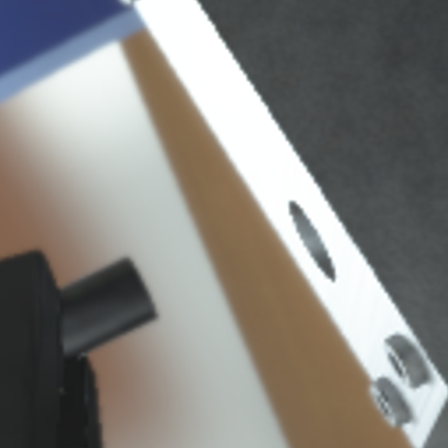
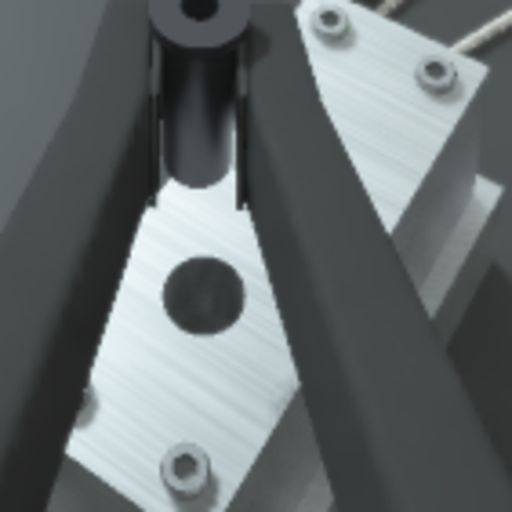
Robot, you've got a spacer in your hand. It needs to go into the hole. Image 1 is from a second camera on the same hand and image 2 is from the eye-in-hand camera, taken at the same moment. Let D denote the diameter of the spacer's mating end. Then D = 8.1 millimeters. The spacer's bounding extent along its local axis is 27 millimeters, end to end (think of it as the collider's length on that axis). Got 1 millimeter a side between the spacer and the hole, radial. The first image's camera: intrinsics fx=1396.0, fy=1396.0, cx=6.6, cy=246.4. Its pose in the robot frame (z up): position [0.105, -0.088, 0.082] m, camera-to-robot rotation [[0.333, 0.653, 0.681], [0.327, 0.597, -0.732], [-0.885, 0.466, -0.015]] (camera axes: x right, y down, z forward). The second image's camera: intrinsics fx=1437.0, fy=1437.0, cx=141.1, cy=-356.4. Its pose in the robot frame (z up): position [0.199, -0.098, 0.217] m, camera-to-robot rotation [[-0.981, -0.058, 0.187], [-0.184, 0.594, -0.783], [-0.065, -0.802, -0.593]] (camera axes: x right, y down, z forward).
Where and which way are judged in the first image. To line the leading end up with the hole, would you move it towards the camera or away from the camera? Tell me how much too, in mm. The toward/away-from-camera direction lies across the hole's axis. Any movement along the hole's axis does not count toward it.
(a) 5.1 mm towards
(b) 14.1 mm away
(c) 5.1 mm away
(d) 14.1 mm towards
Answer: a
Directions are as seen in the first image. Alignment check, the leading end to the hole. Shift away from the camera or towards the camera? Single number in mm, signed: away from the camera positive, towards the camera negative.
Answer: -5.1
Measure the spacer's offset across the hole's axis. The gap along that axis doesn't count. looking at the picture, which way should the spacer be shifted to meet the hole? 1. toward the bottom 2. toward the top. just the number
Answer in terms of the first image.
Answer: 1
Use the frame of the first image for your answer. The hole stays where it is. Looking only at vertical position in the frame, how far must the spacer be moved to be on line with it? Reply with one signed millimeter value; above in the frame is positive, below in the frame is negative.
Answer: -4.2 mm
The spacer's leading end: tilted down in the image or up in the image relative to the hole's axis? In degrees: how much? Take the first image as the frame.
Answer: 2° down
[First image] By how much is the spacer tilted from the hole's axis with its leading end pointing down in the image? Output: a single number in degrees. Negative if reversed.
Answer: 2
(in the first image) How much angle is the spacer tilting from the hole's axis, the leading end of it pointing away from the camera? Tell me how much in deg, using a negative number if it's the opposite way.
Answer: 2
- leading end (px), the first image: x=142, y=287
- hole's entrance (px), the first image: x=311, y=240
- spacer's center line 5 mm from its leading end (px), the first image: x=102, y=306
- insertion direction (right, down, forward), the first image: [0.88, -0.47, 0.01]
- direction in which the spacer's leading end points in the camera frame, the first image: [0.90, -0.43, 0.04]
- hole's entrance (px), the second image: x=204, y=295
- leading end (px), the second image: x=197, y=157
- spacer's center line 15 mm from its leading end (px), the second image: x=198, y=78
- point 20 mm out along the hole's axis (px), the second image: x=197, y=200
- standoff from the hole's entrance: 18.3 mm
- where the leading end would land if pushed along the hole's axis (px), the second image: x=203, y=244
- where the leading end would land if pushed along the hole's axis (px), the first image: x=285, y=211
